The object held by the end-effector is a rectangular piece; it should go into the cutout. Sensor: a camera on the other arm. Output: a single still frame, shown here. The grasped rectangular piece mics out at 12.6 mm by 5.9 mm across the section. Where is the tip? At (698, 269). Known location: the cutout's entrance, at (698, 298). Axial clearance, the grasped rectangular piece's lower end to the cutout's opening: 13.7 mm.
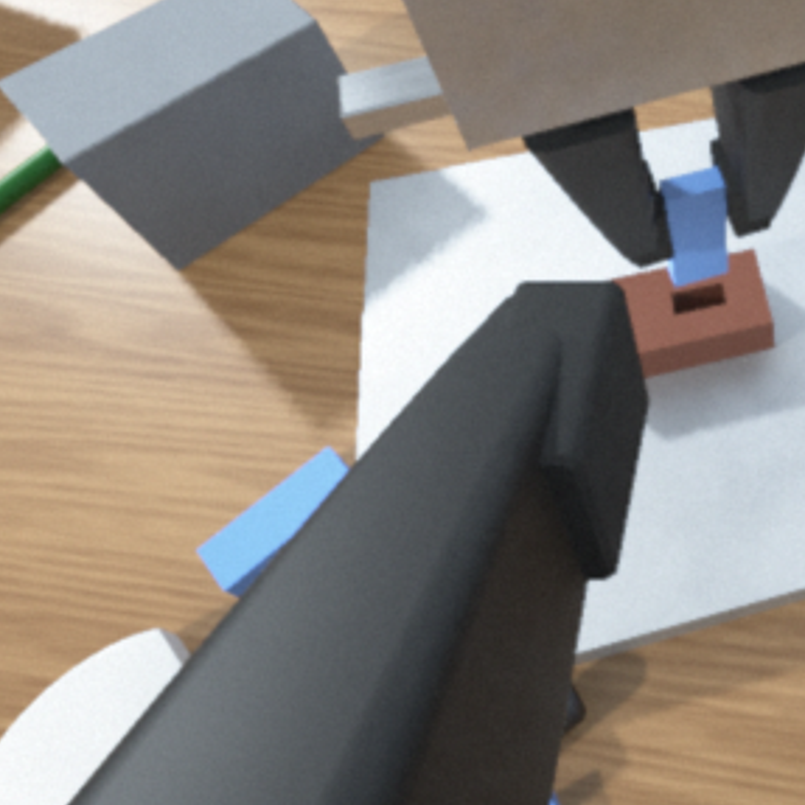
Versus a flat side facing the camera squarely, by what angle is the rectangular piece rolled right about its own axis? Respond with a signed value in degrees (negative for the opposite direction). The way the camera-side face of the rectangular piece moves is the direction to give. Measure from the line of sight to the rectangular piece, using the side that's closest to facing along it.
13

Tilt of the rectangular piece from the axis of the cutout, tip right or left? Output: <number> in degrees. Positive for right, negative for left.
-4

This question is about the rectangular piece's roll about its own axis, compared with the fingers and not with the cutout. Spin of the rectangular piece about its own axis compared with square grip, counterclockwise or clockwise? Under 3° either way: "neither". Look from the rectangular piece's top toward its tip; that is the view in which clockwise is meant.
neither

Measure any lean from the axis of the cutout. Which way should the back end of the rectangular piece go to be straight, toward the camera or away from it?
Toward the camera, by 3°.

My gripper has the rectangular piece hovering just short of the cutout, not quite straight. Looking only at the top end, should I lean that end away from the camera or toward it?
Toward the camera.

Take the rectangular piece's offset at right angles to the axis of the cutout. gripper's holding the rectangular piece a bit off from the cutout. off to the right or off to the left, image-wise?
to the right

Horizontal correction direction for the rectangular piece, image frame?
left

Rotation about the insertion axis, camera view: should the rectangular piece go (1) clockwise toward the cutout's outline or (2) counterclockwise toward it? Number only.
1

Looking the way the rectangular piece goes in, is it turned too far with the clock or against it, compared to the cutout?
Against it

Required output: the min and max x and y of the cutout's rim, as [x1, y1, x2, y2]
[670, 282, 727, 315]

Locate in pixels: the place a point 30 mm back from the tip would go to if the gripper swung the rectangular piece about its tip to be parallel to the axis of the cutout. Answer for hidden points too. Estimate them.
(684, 195)

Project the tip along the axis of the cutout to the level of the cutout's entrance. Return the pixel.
(703, 298)

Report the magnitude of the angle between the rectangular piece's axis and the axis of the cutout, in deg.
5°
